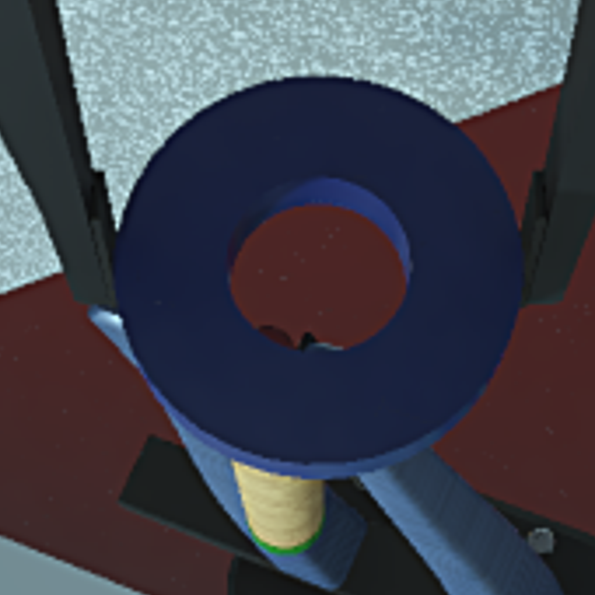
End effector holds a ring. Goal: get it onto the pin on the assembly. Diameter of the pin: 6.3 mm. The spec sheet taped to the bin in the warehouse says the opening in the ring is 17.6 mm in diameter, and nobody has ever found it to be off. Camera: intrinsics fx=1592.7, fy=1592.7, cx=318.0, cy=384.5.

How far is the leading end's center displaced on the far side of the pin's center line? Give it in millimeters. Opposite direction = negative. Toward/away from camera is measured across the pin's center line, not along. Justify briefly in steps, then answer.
Leading end at (318, 287), pin at (265, 353)
Gap along the axis ≈ 9.4 mm
Pushed straight on, it lands at (318, 314)
Its miss has a component of 35.6 px away from the camera
Scale that way ≈ 9.16 px/mm
Offset = 35.6 / 9.16 = 3.9 mm
Final answer: 3.9
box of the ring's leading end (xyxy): [123, 106, 514, 479]
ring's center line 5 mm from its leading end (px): (318, 271)
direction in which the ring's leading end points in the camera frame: [0.00, 0.24, 0.97]
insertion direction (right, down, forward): [0.00, 0.24, 0.97]
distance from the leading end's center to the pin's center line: 6.9 mm
